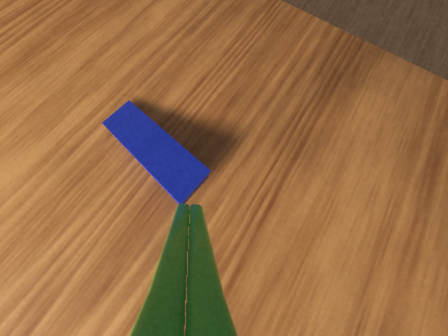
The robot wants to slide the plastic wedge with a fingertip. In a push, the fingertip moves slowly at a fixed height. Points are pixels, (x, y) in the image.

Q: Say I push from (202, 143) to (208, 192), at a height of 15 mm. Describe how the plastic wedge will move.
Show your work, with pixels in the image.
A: In the image, it goes mostly down.
The center of mass is at (162, 157).
The push's line passes right of the center of mass.
Pushing down, right of the center of mass, turns it clockwise.
Answer: It slides, and turns clockwise by about 20° (seen from above).
